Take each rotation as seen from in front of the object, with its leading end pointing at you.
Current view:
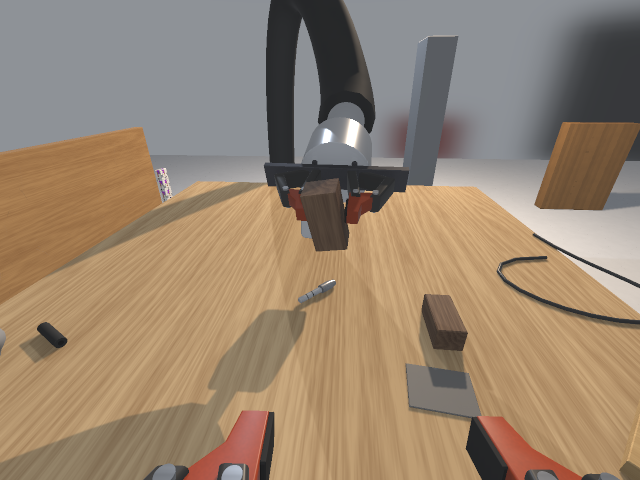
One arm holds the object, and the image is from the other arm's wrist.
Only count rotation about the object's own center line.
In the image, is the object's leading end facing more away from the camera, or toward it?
toward
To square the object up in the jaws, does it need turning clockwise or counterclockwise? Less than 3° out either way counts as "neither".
clockwise
